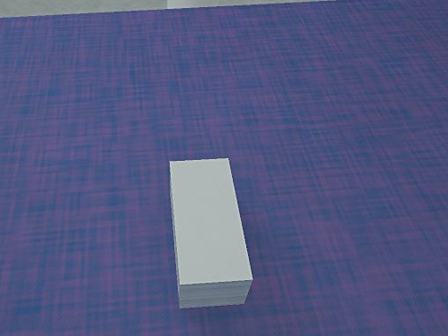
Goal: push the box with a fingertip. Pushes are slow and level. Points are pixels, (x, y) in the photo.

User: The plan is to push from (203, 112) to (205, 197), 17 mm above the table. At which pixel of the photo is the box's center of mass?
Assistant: (205, 229)

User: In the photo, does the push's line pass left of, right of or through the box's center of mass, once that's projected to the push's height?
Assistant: Through it

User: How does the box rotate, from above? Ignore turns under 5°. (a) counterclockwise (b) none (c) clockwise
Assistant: b
